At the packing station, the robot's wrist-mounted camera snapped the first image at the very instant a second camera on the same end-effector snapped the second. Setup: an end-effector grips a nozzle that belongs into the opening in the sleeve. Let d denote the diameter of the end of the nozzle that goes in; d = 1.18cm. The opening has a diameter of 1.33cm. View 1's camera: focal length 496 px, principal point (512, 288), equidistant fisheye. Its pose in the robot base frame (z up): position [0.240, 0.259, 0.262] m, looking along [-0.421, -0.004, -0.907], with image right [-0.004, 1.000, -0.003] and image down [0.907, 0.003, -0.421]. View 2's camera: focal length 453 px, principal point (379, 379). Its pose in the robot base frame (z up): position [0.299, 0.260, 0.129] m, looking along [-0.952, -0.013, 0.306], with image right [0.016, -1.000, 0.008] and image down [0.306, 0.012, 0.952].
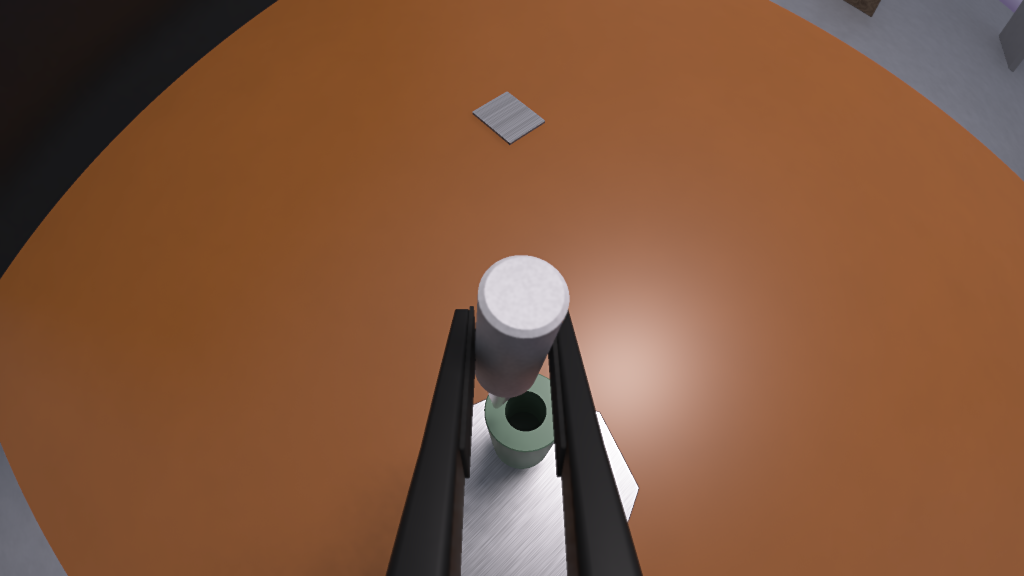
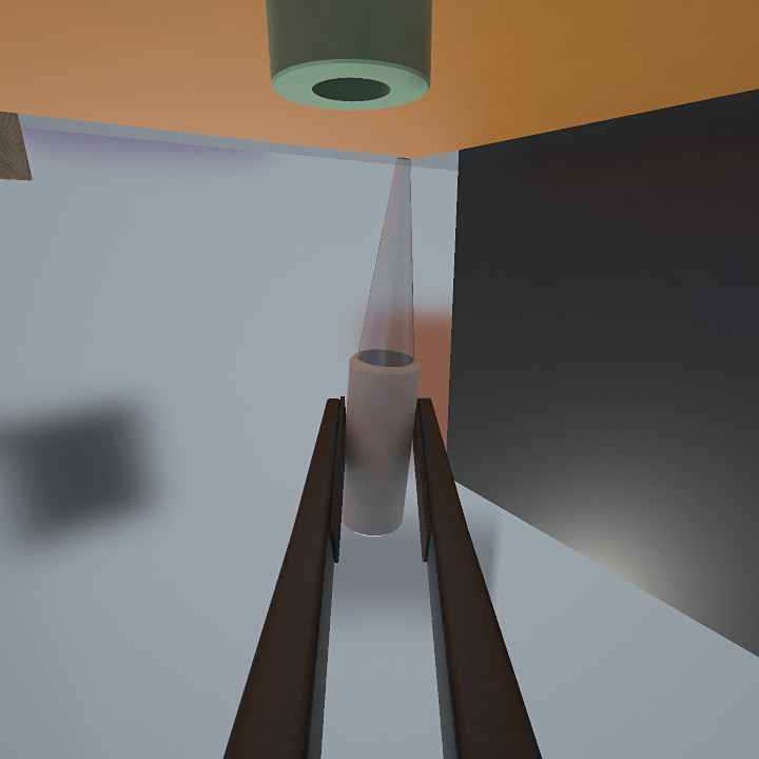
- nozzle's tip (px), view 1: (496, 404)
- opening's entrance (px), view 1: (525, 411)
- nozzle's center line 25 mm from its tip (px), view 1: (502, 381)
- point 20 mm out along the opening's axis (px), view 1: (527, 397)
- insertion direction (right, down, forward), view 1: [0.00, 0.42, 0.91]
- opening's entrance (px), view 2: (351, 90)
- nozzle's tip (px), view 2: (403, 158)
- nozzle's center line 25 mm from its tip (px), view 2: (390, 300)
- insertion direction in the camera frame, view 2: [-0.01, -0.95, -0.31]
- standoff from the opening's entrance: 10.5 mm
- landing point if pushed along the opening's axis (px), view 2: (404, 90)
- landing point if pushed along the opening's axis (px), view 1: (497, 411)

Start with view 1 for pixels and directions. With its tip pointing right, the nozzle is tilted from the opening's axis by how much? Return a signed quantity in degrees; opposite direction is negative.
-5

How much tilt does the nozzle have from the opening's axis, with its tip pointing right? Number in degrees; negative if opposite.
-5

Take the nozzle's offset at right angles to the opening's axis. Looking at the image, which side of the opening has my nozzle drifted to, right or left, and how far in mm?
Left, 8.9 mm

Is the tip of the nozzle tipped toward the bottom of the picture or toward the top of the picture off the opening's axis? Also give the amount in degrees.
down, 2°
